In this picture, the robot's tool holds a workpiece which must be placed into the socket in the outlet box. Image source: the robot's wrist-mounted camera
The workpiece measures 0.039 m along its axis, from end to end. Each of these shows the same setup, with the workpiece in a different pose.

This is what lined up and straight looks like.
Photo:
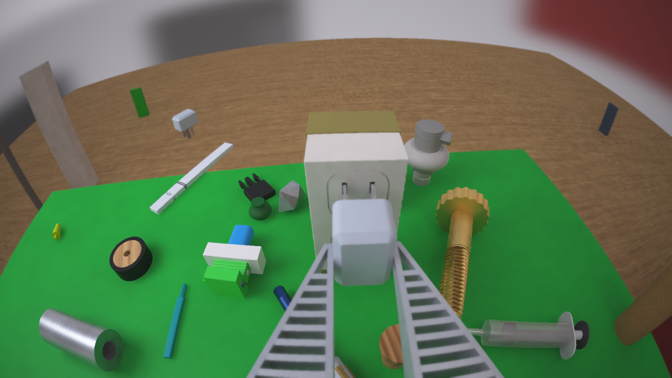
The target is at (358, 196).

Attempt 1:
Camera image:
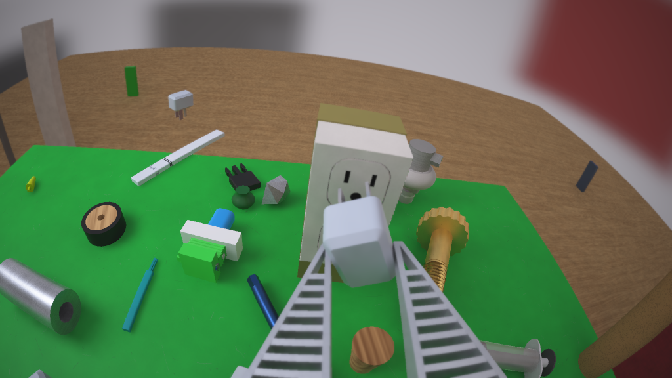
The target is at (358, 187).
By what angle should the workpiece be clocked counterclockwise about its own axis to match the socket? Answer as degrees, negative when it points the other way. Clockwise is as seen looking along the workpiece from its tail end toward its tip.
-27
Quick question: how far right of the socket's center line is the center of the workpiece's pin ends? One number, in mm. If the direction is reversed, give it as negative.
-0.5

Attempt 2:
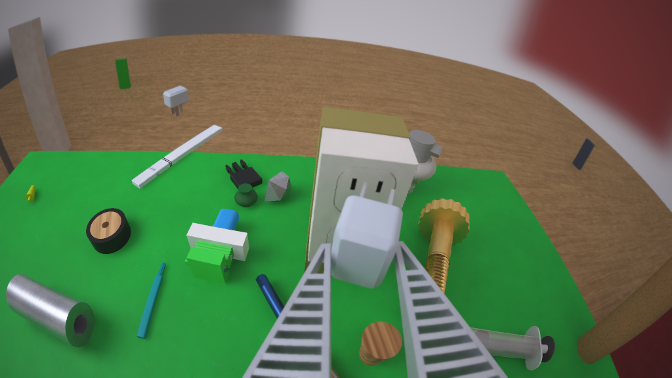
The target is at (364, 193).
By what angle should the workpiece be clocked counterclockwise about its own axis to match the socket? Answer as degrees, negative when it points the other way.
-2
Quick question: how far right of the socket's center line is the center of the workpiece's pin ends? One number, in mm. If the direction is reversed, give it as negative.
5.2

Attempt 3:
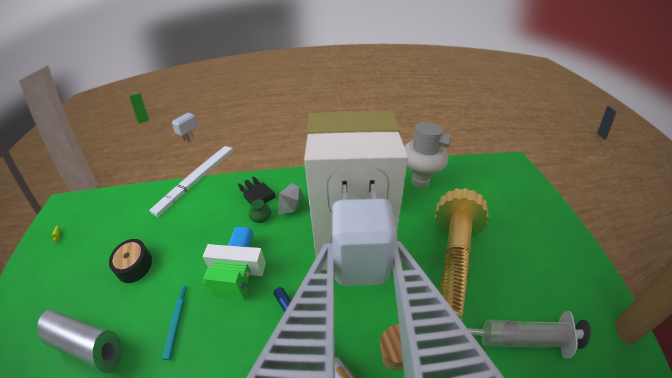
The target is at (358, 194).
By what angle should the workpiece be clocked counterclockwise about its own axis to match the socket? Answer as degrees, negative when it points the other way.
0
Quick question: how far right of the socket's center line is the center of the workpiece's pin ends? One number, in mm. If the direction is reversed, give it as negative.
-0.1

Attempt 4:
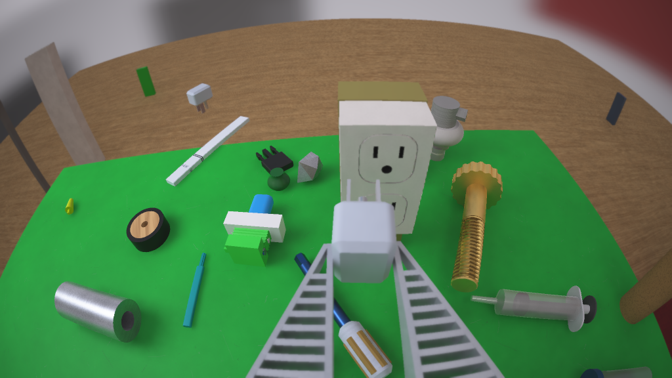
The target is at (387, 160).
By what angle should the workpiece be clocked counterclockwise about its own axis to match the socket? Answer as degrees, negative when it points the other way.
0
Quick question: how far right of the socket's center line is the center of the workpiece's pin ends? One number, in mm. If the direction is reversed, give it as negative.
-13.5

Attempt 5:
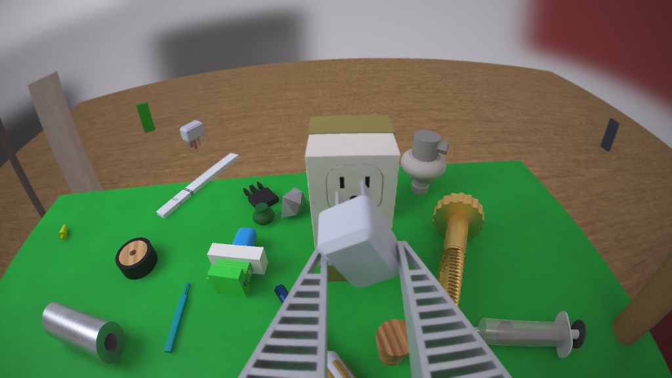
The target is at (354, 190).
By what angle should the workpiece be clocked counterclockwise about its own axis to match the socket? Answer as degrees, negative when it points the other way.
-28
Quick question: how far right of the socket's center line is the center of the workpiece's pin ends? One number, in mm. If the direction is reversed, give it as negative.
0.9
